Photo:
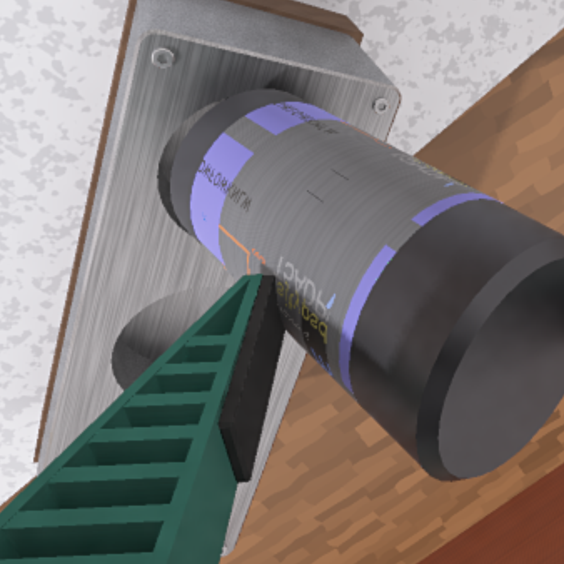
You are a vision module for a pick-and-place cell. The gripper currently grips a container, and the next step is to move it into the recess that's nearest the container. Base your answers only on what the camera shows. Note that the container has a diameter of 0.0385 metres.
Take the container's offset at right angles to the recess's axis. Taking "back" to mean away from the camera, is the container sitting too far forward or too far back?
too far forward

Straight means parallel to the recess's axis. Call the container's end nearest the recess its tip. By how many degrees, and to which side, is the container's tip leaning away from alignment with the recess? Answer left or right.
21 degrees, left

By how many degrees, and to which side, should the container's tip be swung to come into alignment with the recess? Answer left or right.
21 degrees, right

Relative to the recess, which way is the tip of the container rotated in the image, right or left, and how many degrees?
Left, 21 degrees
